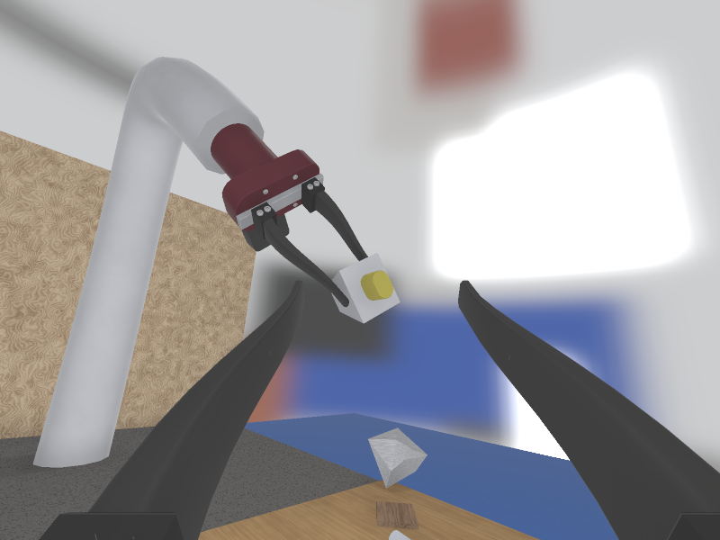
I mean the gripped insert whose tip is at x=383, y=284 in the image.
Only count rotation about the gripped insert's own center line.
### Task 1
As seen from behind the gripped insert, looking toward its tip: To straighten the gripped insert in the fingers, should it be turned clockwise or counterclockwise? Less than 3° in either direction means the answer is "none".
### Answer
Clockwise
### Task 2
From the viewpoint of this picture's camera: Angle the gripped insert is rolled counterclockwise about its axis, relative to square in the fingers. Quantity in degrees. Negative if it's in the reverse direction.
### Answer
-8.5
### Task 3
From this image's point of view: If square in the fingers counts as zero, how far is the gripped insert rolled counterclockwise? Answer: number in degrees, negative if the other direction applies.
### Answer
-8.5
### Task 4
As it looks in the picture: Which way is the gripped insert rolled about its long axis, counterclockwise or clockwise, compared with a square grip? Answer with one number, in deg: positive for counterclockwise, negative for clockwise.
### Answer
-8.5
